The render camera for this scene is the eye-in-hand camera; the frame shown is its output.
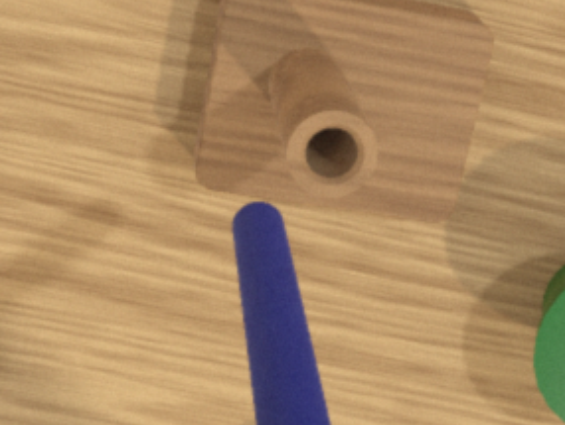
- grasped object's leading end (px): [258, 225]
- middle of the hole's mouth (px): [332, 154]
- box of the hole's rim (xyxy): [305, 129, 358, 179]
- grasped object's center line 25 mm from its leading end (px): [271, 303]
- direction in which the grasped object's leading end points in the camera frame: [-0.10, -0.27, 0.96]
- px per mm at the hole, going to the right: 7.3
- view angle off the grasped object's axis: 21°
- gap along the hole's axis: 7 mm
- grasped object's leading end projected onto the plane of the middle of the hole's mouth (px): [254, 206]
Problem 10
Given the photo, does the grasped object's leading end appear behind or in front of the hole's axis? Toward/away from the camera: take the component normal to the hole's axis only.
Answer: behind
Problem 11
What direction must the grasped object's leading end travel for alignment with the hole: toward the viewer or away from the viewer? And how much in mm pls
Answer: toward, 4 mm
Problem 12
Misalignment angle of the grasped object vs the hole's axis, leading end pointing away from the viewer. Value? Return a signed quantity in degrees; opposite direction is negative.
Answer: +1
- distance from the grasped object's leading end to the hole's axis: 13 mm
